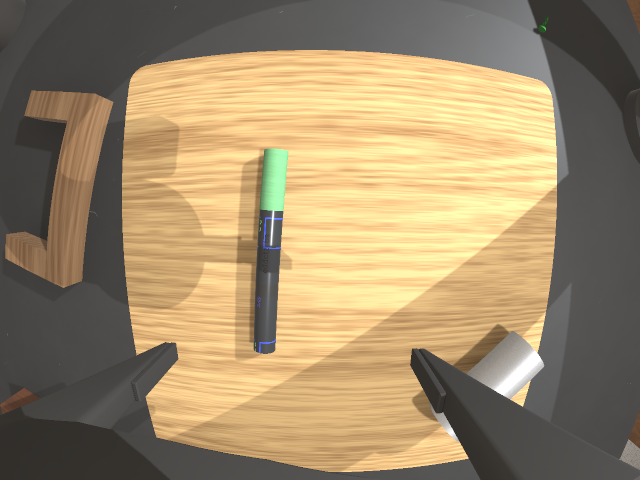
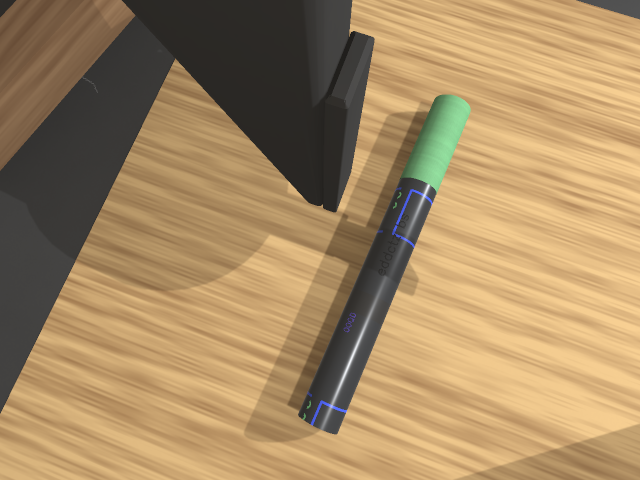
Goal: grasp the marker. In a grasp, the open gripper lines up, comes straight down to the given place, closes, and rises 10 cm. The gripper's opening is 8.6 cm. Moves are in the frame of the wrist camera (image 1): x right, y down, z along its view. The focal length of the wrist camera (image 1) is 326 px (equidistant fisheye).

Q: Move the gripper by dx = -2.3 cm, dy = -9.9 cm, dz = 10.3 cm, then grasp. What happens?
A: It's held firmly, and lifts cleanly.
